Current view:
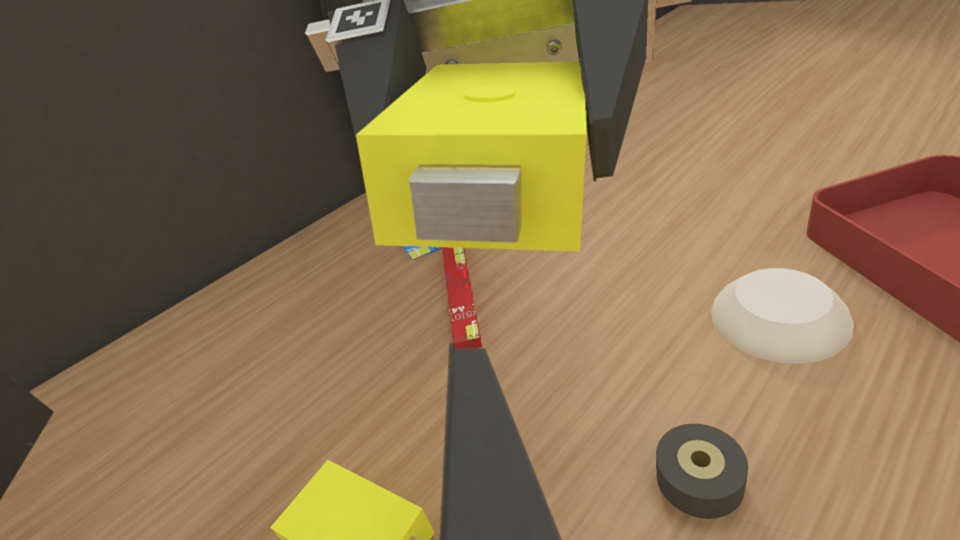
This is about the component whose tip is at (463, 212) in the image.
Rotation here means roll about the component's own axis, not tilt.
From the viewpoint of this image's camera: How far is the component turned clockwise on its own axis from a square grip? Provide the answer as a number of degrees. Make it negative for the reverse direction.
8
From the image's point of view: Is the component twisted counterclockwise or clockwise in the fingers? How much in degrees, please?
8° clockwise
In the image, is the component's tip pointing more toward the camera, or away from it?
Toward
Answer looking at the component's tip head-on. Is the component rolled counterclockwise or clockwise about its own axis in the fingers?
Clockwise
